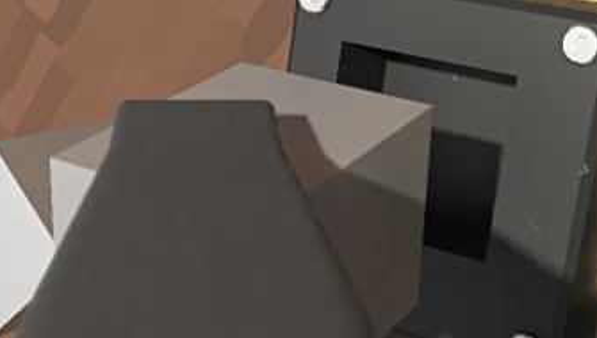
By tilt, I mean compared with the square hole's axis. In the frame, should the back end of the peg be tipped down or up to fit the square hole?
up
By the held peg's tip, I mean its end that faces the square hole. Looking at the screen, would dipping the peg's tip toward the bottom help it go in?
Yes
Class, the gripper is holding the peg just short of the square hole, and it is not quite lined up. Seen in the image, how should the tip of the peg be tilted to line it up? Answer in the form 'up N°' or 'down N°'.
down 10°
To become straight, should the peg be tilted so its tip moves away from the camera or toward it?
It should be tilted so its tip moves away from the camera.
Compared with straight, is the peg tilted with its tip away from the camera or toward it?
It's tilted with its tip toward the camera.
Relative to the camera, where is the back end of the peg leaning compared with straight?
Away from the camera
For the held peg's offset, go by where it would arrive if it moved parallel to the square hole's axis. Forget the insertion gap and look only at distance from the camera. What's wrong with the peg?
Too close to the camera.
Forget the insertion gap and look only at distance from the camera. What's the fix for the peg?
Move it away from the camera.
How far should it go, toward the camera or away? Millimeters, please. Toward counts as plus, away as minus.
-1.4 mm
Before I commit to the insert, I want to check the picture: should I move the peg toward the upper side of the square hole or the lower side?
Move it toward the upper side in the picture.
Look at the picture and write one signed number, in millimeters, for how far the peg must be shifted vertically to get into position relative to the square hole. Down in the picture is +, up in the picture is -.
-0.8 mm
